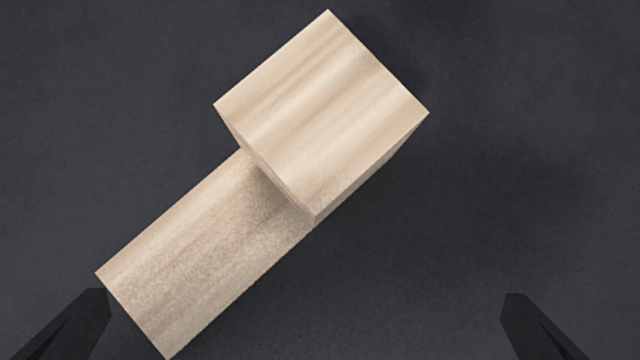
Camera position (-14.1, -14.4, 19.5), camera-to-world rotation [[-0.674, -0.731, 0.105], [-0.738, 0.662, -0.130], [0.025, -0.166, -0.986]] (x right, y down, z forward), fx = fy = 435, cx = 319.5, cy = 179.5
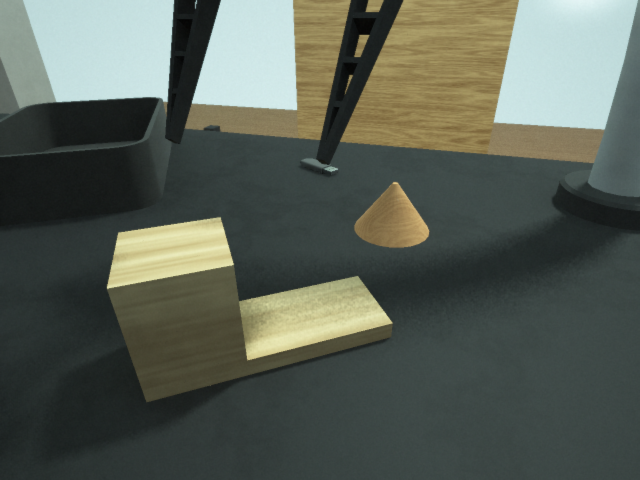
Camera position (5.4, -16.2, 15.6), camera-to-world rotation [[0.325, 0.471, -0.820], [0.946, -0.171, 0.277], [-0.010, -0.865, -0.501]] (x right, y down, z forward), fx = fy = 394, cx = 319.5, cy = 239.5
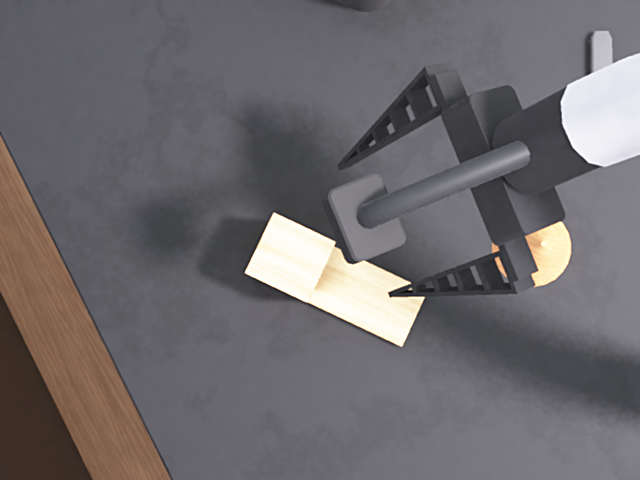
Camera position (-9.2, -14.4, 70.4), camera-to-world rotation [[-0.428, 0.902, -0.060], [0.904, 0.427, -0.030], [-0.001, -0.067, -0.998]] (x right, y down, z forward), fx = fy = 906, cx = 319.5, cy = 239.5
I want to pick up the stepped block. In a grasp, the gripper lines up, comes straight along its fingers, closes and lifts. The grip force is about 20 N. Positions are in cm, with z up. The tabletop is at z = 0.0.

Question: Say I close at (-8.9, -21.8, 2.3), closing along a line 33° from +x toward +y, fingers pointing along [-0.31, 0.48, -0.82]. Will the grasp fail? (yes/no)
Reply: yes

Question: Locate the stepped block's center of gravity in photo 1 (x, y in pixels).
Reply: (294, 161)
